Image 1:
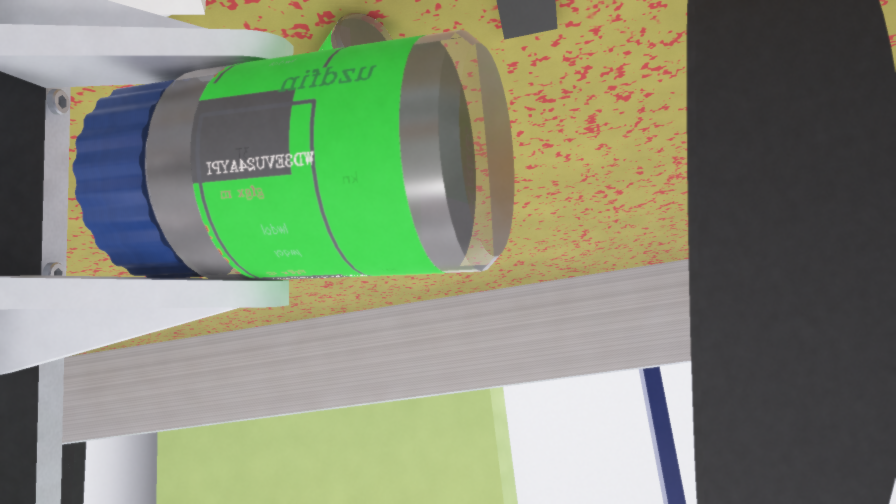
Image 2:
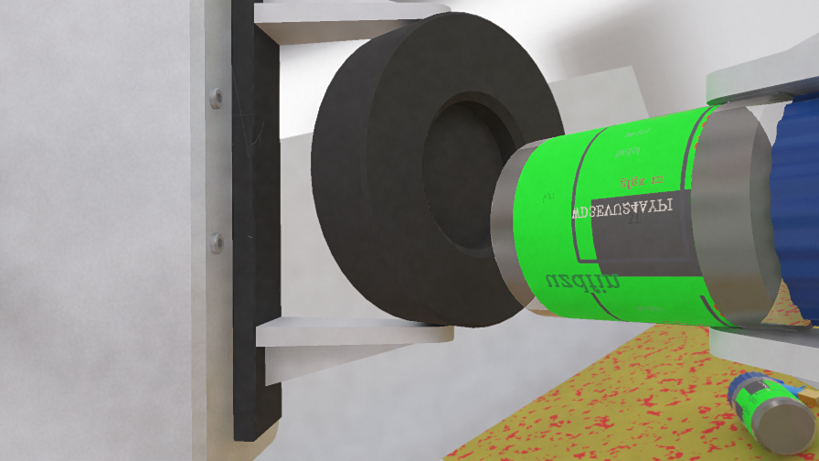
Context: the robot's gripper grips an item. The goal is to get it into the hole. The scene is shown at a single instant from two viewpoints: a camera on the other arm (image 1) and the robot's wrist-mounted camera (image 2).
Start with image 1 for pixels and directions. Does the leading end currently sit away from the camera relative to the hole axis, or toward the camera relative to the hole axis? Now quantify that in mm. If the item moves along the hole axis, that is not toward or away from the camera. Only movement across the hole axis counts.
toward, 12.9 mm

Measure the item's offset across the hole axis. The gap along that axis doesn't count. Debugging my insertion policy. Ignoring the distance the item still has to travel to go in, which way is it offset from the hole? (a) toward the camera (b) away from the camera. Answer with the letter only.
a

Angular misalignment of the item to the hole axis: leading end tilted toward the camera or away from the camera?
away

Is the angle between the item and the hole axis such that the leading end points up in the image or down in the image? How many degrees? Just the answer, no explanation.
up, 1°

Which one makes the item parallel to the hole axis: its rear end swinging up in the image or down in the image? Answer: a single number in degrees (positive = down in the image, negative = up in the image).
-1
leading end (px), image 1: (490, 151)
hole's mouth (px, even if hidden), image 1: (695, 246)
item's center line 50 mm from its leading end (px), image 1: (196, 179)
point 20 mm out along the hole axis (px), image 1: (560, 248)
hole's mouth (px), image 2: (481, 174)
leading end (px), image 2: (541, 228)
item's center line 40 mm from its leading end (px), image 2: (760, 213)
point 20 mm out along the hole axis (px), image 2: (552, 166)
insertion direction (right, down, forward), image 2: [-0.68, 0.03, 0.73]
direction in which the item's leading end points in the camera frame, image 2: [-0.65, 0.05, 0.76]
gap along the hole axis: 26.9 mm
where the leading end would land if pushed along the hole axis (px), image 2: (442, 232)
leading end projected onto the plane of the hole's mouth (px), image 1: (691, 137)

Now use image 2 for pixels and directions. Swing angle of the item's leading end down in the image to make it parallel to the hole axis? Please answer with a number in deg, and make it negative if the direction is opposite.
-2

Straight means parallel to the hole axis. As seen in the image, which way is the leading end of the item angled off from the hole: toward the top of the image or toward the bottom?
bottom
